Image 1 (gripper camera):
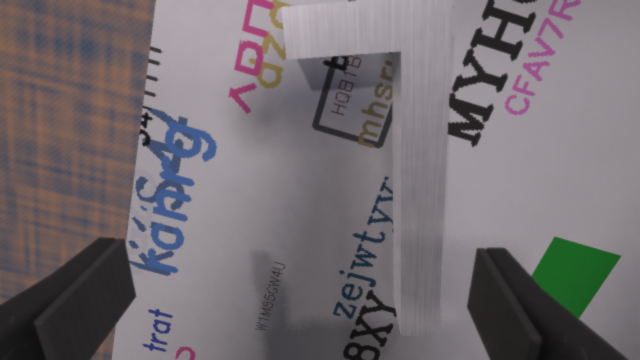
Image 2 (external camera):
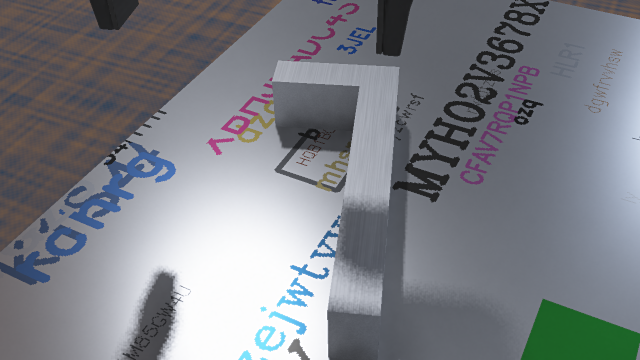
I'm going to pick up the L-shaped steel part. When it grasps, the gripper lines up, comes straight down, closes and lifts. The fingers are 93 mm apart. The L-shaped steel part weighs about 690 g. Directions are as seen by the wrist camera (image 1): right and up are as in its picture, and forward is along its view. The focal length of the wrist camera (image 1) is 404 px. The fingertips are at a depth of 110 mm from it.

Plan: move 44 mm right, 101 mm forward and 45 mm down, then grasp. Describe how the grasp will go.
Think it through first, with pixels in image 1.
Open fingertips: (304, 311) and (483, 317)
Their height above the table: 7 mm
Way in: clear.
The fingers overlap it by 20 mm from their tips.
Width at the pads: 17 mm
Once gripped, the pads press on it head-on.
Weight: about 690 g
Center of mass: (402, 151), 86 mm horizontally from the middle of where it's gripped
That's more twist than the pads can resist.
Answer: It swings in the fingers, since they grip too far from its center of mass.

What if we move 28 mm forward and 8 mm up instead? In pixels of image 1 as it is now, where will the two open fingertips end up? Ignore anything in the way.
(168, 226) and (440, 233)

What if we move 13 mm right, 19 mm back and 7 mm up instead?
(151, 254) and (562, 265)

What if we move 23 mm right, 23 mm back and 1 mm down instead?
(185, 294) and (616, 308)

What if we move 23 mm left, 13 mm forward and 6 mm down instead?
(75, 277) and (376, 287)
